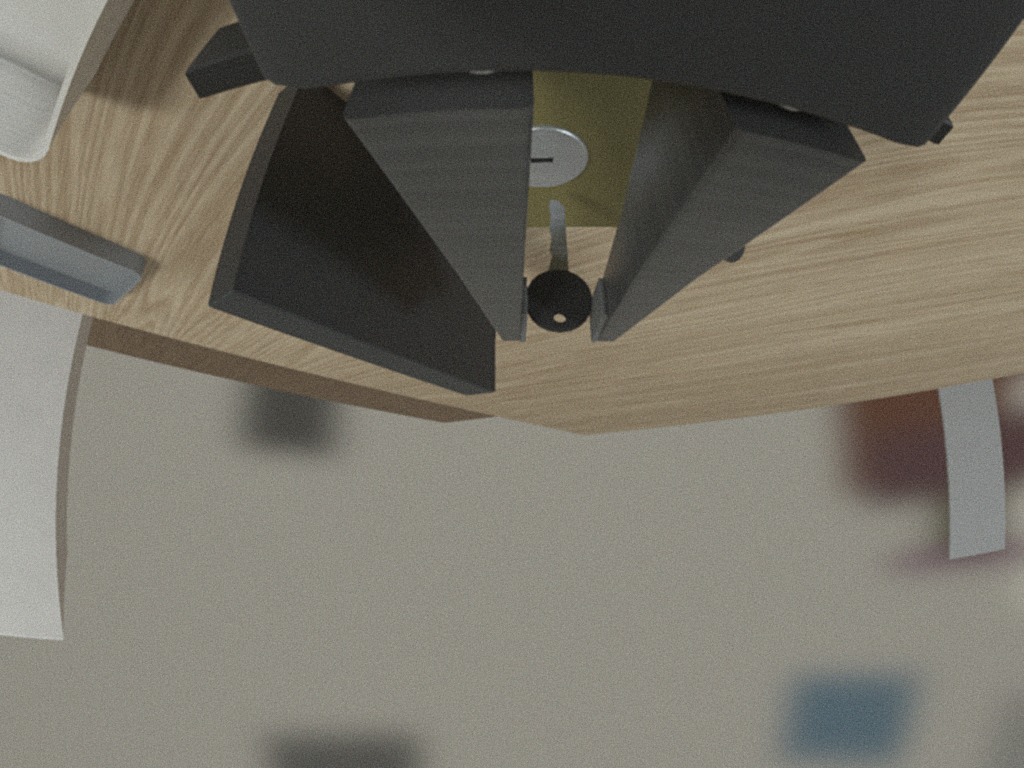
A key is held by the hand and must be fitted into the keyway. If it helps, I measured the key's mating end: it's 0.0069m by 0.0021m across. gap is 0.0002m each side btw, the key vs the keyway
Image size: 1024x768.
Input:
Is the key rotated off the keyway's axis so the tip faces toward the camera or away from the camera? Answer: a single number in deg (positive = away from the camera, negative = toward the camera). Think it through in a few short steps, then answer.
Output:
If it were straight, the key would be seen about 53° from end-on
It's seen about 50° from end-on
Its rear end leans 53 - 50 = 3° toward the camera, so its tip points away from the camera
Answer: 3
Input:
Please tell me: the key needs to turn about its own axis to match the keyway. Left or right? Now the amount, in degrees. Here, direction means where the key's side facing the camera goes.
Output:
left, 4°
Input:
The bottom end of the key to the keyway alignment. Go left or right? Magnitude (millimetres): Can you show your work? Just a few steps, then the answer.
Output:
Tip at (553, 202), keyway at (542, 160)
Gap along the axis ≈ 8.2 mm
Pushed straight in, it lands at (552, 183)
Its miss has a component of 8.9 px right
Scale that way ≈ 2.95 px/mm
Offset = 8.9 / 2.95 = 3.0 mm
Answer: left, 3.0 mm
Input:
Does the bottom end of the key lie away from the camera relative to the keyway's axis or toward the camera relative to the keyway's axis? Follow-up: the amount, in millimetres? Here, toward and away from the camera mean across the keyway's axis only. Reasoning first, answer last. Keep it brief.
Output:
Tip at (553, 202), keyway at (542, 160)
Gap along the axis ≈ 8.2 mm
Pushed straight in, it lands at (552, 183)
Its miss has a component of 24.0 px away from the camera
Scale that way ≈ 1.85 px/mm
Offset = 24.0 / 1.85 = 13.0 mm
Answer: away, 13.0 mm
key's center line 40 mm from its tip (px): (559, 304)
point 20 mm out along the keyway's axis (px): (544, 207)
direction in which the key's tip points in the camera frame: [0.00, -0.95, 0.30]
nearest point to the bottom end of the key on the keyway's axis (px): (542, 178)
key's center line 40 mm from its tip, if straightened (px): (558, 307)
